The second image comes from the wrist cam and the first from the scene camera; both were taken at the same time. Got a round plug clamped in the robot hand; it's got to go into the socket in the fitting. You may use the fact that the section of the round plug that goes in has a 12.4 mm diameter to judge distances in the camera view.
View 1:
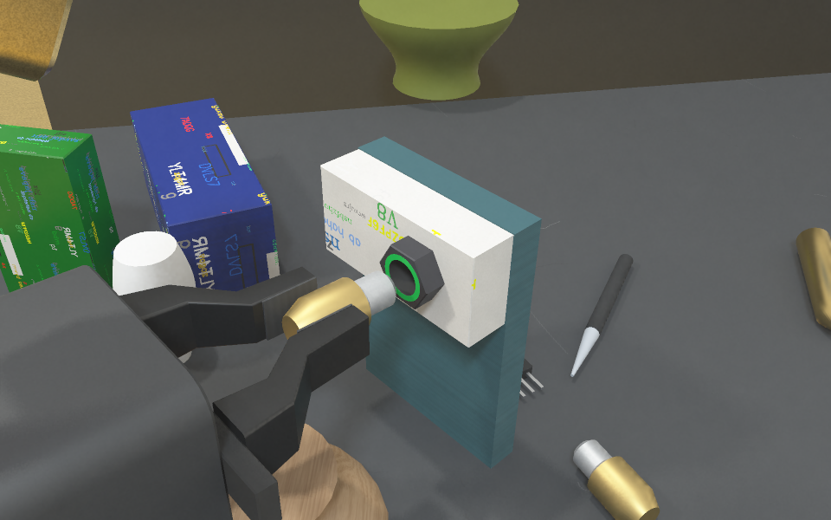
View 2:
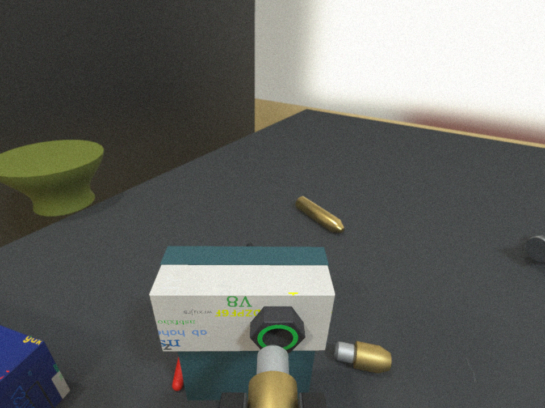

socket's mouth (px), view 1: [402, 277]
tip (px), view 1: [387, 286]
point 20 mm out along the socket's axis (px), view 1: [354, 304]
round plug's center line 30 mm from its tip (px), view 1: [312, 323]
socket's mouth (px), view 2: [277, 338]
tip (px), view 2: [272, 351]
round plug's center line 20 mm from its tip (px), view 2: [272, 402]
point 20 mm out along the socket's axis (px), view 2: [280, 386]
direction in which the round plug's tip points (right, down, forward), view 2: [0.00, -0.48, 0.88]
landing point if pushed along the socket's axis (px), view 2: [272, 342]
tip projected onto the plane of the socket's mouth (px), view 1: [397, 280]

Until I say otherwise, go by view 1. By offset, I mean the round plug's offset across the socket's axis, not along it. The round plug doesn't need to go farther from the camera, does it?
No, it doesn't.

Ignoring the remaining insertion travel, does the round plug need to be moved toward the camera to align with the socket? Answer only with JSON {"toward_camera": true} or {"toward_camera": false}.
{"toward_camera": true}

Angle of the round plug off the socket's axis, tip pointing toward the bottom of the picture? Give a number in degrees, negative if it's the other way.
+2
